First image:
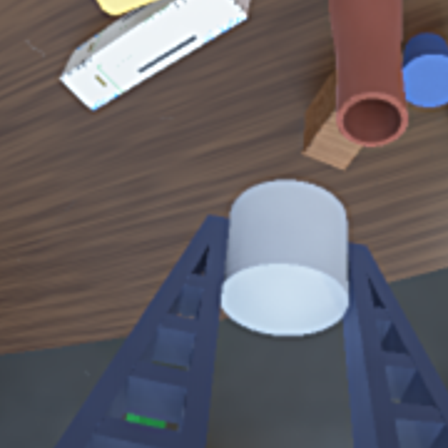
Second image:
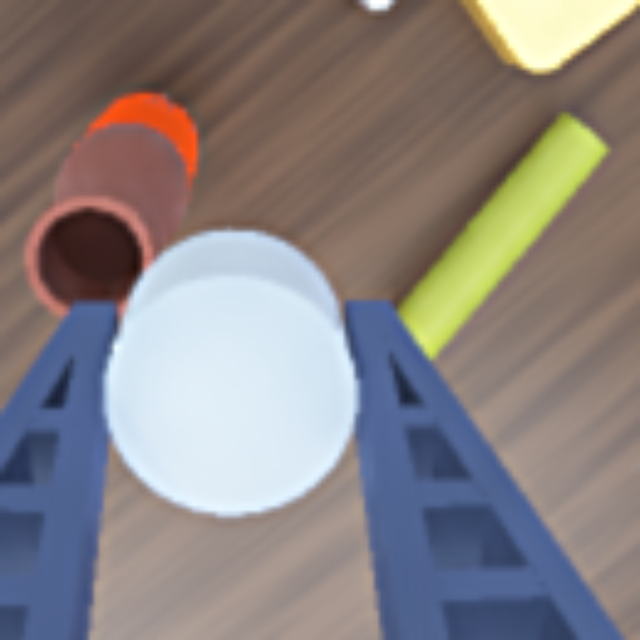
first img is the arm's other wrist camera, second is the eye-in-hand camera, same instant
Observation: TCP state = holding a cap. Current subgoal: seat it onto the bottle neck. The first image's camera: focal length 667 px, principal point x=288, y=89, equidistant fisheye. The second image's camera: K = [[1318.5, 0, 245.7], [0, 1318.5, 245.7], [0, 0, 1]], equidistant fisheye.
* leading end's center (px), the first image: x=288, y=219
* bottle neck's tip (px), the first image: x=372, y=121
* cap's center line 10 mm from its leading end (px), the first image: x=285, y=261
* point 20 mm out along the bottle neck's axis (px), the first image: x=375, y=183
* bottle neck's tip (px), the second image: x=90, y=260
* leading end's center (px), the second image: x=232, y=336
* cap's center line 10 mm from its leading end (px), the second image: x=231, y=366
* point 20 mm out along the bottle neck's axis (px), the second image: x=72, y=298
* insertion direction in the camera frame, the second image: [-0.01, -0.20, 0.98]
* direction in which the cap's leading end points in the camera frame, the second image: [0.00, -0.22, 0.98]
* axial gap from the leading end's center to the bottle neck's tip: 35 mm
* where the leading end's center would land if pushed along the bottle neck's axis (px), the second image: x=231, y=262
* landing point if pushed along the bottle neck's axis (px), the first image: x=297, y=103

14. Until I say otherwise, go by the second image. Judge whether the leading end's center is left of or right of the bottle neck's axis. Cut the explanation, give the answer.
right

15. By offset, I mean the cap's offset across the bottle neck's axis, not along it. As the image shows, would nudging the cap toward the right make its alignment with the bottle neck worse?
Yes

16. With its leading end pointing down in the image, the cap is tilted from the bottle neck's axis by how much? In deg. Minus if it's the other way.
-1

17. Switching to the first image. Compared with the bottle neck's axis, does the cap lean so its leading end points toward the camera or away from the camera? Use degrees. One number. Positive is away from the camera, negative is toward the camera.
+1
